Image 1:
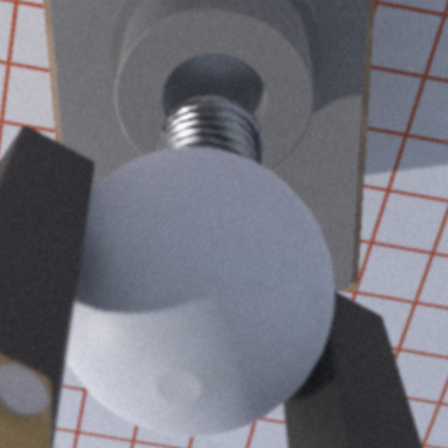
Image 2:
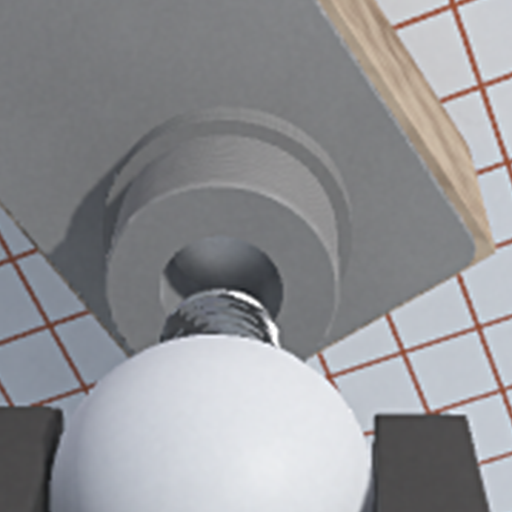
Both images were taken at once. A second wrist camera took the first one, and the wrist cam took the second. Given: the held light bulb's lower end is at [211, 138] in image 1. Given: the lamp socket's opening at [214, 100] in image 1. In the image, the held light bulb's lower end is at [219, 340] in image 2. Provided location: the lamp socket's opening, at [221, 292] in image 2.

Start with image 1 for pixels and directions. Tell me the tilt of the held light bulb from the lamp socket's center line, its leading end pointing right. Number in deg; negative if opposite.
+3

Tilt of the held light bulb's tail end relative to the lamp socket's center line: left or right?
left

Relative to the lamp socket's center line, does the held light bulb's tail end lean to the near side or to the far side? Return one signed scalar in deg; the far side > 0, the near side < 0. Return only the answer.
+1
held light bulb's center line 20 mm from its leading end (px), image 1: [200, 224]
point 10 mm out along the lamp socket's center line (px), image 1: [213, 135]
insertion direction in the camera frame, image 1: [0.03, -0.46, 0.89]
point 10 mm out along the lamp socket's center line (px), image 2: [217, 332]
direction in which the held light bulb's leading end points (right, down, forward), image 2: [-0.04, -0.48, 0.88]
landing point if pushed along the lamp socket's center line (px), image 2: [224, 293]
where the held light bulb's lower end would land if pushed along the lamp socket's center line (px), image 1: [212, 98]

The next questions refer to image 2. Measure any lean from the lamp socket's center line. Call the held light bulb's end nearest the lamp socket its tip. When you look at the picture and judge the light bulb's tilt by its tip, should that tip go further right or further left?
The tip should go further right.

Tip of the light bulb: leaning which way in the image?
Left

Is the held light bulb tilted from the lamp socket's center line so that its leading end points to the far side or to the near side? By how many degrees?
3° to the far side

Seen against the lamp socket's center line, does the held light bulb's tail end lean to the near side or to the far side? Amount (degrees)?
3° to the near side
